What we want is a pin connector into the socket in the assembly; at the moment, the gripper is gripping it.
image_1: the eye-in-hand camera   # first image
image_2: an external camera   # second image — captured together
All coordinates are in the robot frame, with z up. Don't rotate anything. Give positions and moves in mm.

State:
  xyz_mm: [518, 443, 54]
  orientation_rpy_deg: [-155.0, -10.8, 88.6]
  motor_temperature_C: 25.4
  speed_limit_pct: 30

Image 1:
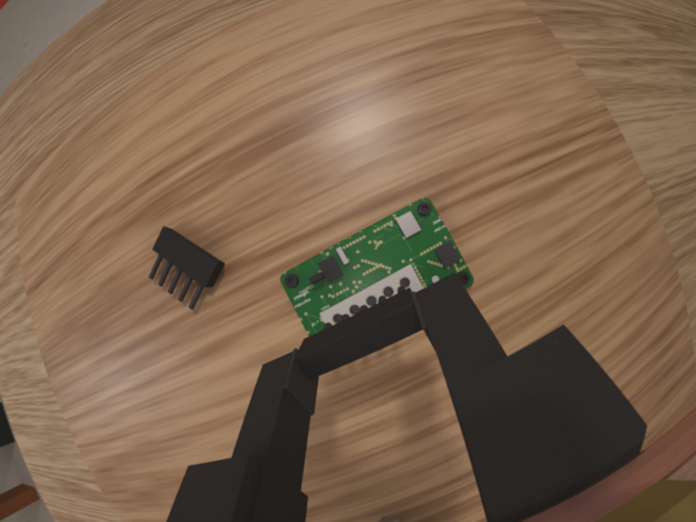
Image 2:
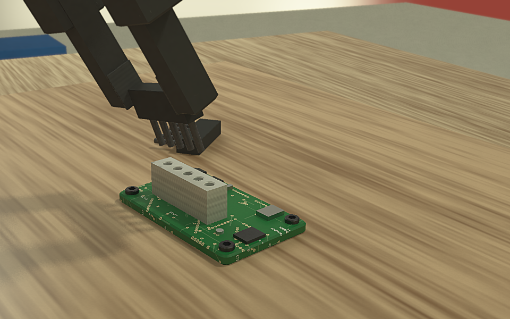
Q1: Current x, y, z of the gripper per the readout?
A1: [518, 443, 54]

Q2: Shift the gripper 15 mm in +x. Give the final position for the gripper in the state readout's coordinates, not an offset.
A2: [533, 443, 54]
